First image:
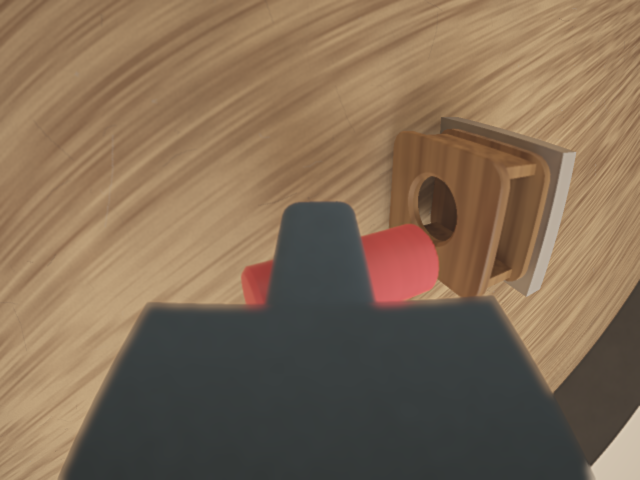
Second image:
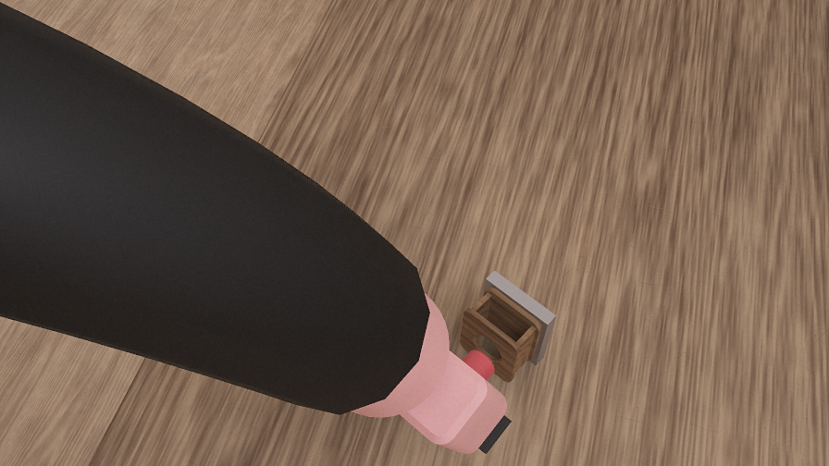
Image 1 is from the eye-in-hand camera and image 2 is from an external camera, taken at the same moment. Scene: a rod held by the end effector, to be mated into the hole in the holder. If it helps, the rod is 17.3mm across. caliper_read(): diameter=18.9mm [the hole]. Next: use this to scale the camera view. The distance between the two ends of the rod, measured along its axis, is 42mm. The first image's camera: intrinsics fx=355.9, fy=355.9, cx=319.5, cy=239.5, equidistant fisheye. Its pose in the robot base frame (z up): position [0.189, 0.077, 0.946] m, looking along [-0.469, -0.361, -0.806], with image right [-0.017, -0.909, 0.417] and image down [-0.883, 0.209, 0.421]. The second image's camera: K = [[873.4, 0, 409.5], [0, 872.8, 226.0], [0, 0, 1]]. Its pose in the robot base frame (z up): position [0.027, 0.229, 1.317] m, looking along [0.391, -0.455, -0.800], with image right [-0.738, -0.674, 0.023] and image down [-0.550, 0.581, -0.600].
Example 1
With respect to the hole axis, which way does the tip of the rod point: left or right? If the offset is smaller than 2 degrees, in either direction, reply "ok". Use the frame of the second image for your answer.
ok
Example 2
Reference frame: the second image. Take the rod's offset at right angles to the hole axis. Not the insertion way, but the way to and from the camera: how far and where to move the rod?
11.9 mm farther from the camera
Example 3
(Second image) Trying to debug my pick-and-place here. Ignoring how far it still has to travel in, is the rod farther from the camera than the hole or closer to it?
Closer
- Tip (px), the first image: (418, 257)
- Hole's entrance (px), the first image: (430, 210)
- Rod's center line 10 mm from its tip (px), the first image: (385, 268)
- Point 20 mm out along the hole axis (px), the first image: (370, 223)
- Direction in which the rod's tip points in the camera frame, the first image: [0.90, -0.23, 0.36]
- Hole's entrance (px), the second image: (487, 348)
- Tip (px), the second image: (483, 360)
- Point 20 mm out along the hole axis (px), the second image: (464, 372)
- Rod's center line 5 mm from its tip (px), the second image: (477, 366)
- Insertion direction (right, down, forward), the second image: [0.67, -0.58, 0.45]
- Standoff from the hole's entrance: 12.2 mm
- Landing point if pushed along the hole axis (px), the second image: (497, 346)
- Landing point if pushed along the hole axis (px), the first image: (453, 246)
